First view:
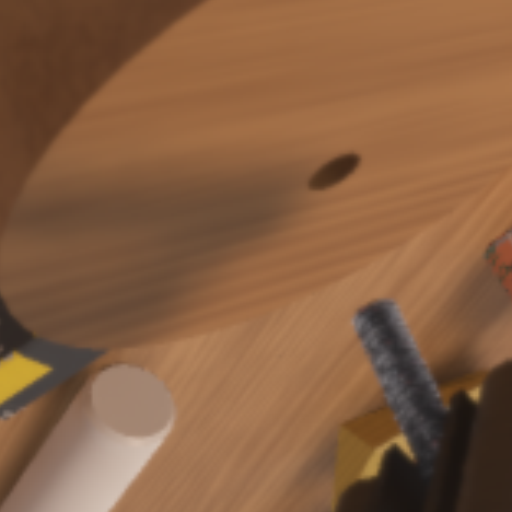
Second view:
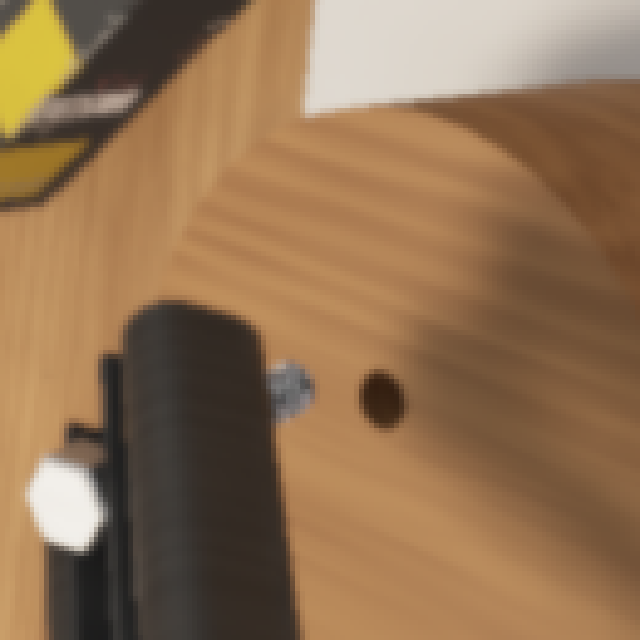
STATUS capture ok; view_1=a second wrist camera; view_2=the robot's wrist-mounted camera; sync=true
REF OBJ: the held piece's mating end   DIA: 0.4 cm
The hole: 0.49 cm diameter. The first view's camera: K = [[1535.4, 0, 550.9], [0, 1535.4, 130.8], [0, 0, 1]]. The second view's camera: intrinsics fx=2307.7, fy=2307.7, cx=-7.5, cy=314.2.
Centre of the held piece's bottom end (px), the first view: [373, 311]
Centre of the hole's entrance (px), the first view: [334, 172]
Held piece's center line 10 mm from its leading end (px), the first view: [421, 413]
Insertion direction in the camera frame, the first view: [-0.54, -0.77, 0.34]
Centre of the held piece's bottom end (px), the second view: [295, 386]
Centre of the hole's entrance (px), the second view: [382, 400]
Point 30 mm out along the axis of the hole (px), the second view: [89, 465]
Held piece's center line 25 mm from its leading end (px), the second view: [86, 494]
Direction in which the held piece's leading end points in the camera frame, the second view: [0.66, -0.27, 0.70]
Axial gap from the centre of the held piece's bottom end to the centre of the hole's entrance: 11.5 mm
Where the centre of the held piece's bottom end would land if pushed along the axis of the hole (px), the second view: [400, 363]
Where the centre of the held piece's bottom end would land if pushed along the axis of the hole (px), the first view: [304, 201]
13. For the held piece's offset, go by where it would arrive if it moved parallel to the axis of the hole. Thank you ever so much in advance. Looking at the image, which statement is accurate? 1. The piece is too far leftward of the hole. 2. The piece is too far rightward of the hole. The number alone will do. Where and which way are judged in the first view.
1
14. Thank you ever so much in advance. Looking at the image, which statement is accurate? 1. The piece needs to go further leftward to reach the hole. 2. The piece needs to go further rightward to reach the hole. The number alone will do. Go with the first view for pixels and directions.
2
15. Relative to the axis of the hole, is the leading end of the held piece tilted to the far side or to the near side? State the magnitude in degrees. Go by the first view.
Far side, 12 degrees
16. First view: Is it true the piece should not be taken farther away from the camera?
Yes
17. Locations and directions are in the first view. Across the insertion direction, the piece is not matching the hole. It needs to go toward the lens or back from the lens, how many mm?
Toward the lens, 1.8 mm.
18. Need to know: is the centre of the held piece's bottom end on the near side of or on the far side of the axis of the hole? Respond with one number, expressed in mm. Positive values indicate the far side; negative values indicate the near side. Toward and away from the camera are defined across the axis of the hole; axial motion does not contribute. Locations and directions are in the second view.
-2.9
